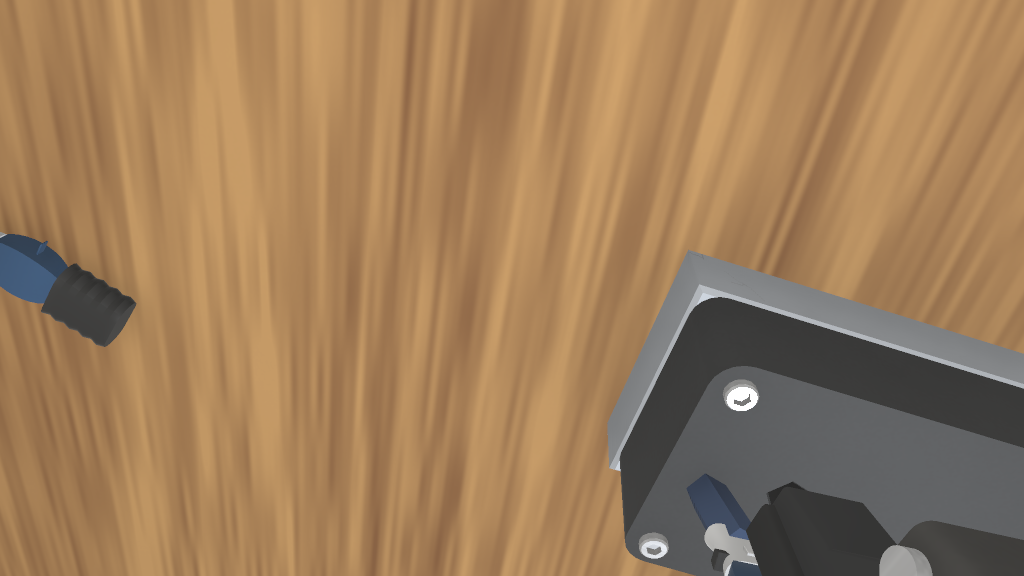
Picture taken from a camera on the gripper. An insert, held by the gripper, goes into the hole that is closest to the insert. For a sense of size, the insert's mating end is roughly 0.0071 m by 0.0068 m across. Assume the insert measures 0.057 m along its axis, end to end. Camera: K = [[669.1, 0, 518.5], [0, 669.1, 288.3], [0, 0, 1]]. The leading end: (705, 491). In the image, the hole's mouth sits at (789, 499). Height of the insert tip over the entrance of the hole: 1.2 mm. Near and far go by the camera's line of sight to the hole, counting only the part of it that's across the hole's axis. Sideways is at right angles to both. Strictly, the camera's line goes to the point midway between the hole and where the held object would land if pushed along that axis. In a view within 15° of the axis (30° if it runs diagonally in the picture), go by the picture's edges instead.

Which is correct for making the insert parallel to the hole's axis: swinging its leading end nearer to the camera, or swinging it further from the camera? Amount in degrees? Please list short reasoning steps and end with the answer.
If it were straight, the insert would be seen about 46° from end-on
It's seen about 31° from end-on
Its tail end leans 46 - 31 = 15° nearer to the camera, so its leading end points further from the camera
Final answer: Nearer, 15°
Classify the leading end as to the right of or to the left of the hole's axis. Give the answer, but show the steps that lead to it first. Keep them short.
Leading end at (705, 491), hole at (789, 499)
Gap along the axis ≈ 1.2 mm
Pushed straight in, it lands at (704, 486)
Its miss has a component of 78.1 px to the left
Scale that way ≈ 5.72 px/mm
Offset = 78.1 / 5.72 = 13.7 mm
Final answer: Left
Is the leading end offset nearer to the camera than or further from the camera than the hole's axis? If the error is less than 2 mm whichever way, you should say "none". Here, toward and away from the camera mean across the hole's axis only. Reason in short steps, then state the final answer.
Leading end at (705, 491), hole at (789, 499)
Gap along the axis ≈ 1.2 mm
Pushed straight in, it lands at (704, 486)
Its miss has a component of 28.5 px nearer to the camera
Scale that way ≈ 4.09 px/mm
Offset = 28.5 / 4.09 = 7.0 mm
Final answer: Nearer
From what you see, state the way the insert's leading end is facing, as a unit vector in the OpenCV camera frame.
[-0.01, -0.17, 0.99]
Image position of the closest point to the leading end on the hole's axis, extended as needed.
(791, 504)
